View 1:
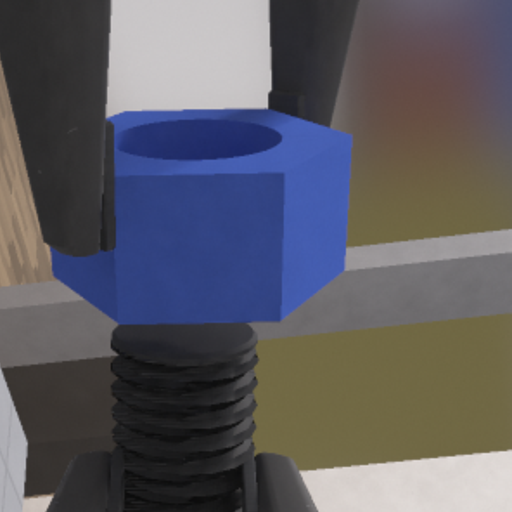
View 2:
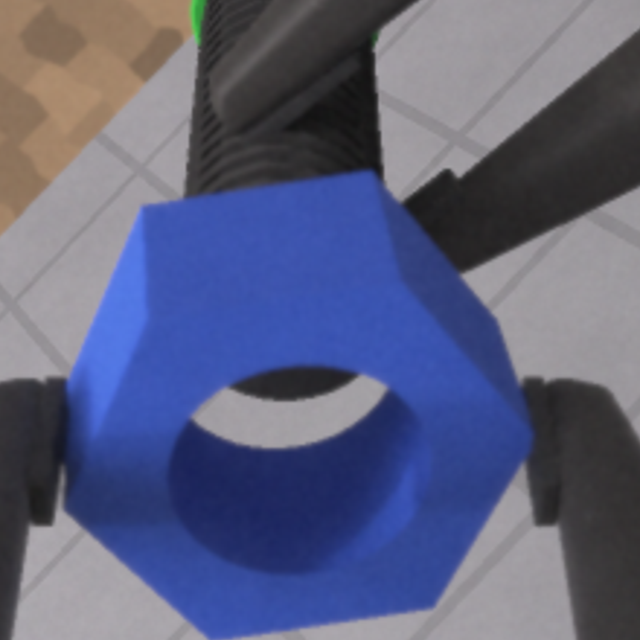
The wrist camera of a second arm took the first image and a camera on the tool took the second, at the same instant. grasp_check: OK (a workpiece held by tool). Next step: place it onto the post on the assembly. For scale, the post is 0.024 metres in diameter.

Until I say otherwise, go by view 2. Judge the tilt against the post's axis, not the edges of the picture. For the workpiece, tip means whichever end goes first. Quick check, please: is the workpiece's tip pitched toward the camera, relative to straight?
No
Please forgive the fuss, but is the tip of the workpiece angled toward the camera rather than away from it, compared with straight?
No
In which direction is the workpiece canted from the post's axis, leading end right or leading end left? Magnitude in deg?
5° left
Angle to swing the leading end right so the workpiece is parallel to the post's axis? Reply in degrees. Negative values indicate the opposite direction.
5
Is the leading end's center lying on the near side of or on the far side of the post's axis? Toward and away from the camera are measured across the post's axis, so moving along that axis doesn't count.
Near side
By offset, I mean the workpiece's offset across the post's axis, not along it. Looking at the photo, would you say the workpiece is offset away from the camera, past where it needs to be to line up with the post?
No
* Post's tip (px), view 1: (184, 330)
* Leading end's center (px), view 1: (198, 274)
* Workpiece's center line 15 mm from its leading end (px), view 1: (196, 176)
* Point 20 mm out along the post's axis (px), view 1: (185, 201)
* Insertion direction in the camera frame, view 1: [-0.01, 0.91, 0.41]
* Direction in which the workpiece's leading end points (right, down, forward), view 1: [0.02, 0.87, 0.49]
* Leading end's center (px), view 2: (281, 351)
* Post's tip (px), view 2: (284, 318)
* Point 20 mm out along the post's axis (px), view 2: (283, 435)
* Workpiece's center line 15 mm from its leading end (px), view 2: (294, 439)
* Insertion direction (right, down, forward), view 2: [0.01, -0.61, 0.79]
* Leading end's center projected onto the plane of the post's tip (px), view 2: (281, 300)
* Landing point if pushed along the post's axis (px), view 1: (197, 333)
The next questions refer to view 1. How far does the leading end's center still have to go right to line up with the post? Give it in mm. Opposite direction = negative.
-2.0
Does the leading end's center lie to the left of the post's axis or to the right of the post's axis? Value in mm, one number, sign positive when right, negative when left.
2.0
